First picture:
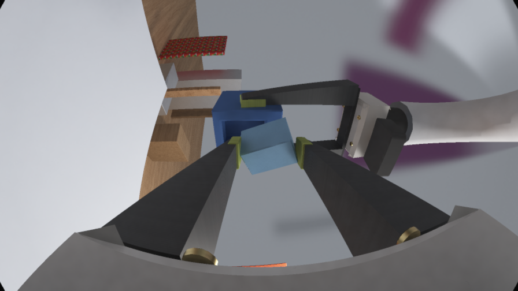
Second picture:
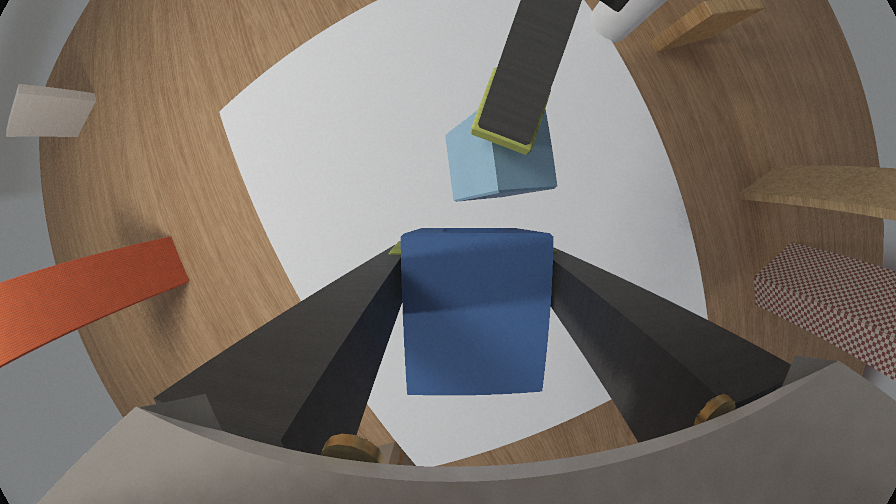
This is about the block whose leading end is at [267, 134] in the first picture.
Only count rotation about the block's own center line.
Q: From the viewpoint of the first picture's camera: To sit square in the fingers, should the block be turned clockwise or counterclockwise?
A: clockwise
